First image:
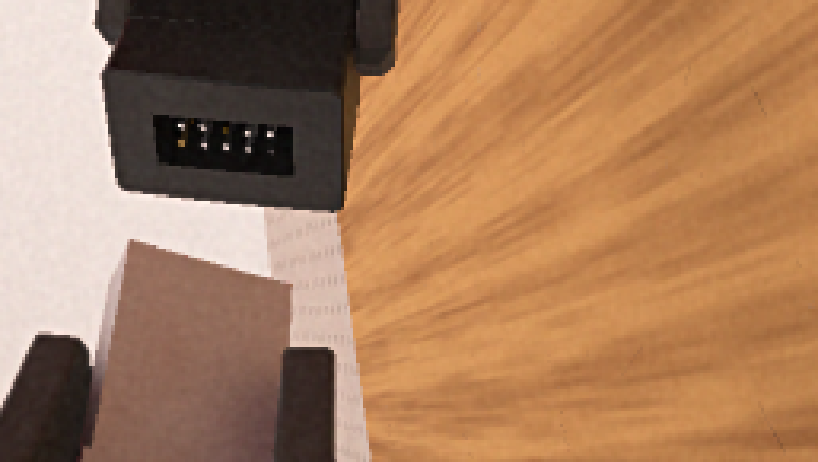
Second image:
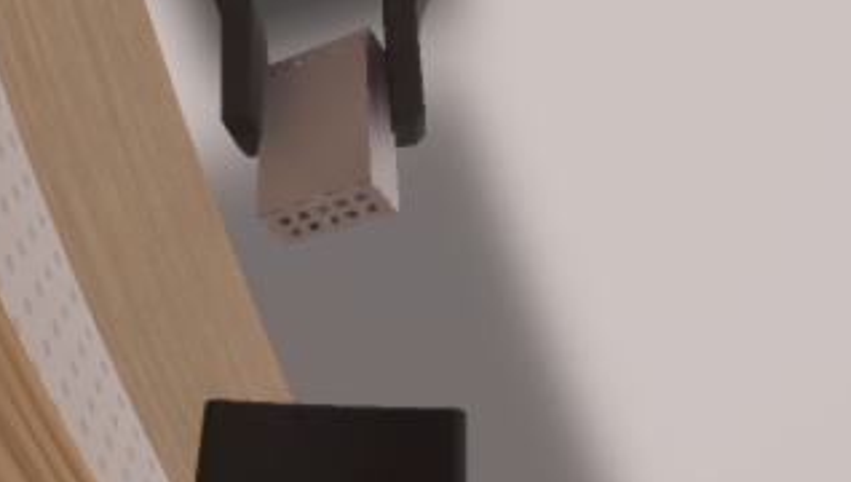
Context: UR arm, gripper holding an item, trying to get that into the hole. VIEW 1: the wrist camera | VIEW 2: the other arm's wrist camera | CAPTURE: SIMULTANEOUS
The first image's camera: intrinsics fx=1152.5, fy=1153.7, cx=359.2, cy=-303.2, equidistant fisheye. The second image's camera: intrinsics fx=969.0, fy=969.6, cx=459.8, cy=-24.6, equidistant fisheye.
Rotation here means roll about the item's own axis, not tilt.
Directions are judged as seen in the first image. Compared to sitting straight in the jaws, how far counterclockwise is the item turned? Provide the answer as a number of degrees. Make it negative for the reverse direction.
-22

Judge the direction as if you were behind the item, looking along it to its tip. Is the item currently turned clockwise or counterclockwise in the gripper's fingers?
clockwise

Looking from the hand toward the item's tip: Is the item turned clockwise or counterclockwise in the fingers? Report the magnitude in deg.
22° clockwise
